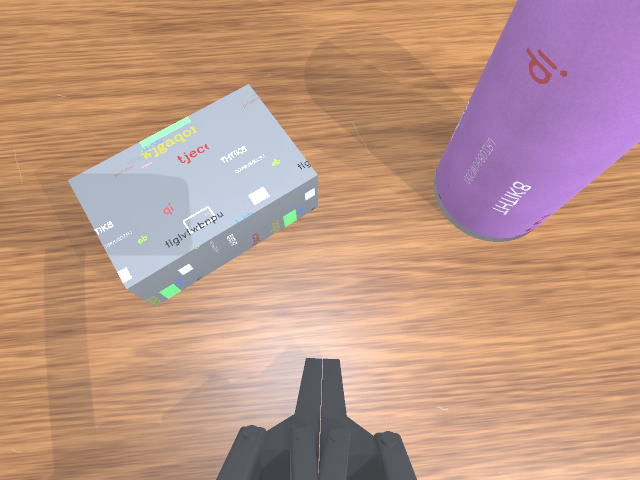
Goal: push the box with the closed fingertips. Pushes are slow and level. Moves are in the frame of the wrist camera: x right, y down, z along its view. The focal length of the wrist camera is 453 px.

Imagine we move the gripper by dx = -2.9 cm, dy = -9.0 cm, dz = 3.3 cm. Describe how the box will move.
It slides, and turns counterclockwise by about 25° (seen from above).
